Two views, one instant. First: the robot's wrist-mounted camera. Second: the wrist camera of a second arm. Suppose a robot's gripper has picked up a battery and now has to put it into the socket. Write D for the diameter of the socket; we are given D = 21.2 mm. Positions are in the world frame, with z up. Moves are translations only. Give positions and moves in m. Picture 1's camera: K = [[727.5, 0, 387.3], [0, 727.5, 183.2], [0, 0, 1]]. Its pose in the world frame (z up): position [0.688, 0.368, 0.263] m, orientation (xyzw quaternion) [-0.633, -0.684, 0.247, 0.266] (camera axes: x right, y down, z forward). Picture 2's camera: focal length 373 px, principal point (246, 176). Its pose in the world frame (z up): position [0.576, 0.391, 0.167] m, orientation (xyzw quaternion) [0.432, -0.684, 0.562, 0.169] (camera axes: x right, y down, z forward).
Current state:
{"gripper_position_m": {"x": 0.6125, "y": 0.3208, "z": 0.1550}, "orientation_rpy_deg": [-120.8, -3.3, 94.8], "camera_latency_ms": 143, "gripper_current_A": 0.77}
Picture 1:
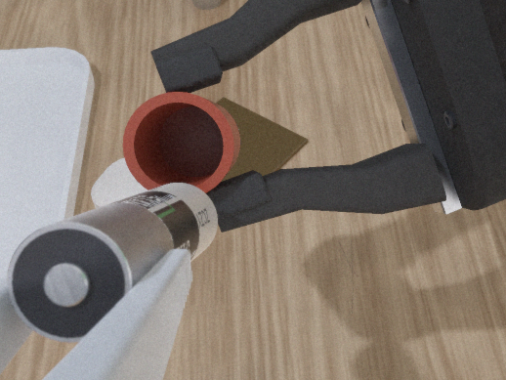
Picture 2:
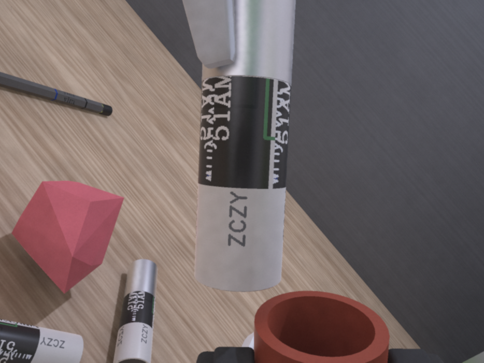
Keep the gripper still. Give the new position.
{"x": 0.6125, "y": 0.3208, "z": 0.1550}

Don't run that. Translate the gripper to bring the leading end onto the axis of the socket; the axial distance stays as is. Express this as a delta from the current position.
{"x": -0.0118, "y": -0.0018, "z": 0.0128}
